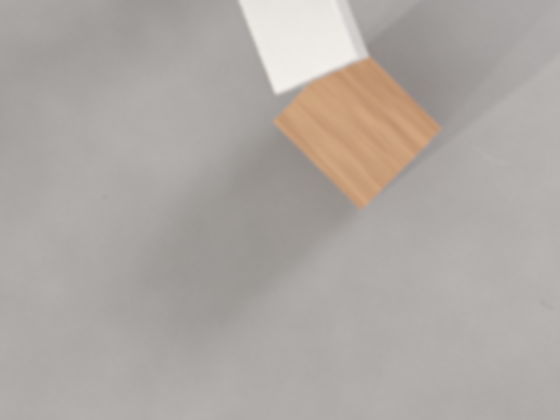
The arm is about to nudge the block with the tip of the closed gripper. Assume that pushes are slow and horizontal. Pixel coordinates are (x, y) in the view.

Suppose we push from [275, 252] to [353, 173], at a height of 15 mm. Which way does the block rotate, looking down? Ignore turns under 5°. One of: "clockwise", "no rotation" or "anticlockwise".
anticlockwise
